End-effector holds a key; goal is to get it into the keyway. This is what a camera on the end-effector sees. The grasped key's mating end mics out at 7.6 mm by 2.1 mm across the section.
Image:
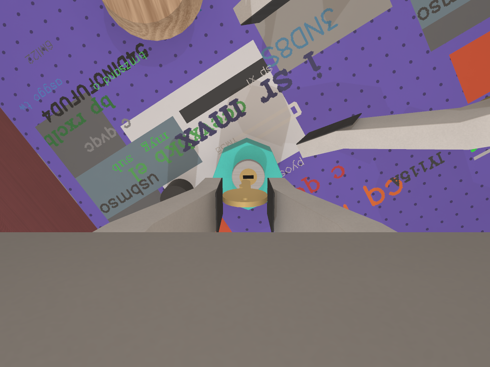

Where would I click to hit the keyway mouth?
[248, 177]

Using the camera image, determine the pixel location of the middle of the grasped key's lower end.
[244, 181]

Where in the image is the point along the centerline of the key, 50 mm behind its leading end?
[245, 204]

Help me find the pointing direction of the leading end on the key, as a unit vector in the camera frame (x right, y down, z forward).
[0.00, -0.28, 0.96]

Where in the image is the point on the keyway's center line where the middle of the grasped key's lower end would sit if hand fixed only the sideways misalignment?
[248, 183]

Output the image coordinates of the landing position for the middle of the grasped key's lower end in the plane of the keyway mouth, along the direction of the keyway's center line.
[244, 175]

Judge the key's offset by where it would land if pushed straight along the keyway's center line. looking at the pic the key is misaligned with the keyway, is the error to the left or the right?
to the left

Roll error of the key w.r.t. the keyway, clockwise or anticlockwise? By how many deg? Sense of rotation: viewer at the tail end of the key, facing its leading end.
clockwise, 1 degree

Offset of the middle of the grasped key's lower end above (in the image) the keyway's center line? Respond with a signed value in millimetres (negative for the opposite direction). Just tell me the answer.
1.6

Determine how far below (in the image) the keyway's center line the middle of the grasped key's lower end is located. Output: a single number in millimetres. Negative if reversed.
-1.6

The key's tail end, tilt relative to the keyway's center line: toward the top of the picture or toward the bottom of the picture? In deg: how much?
0 degrees
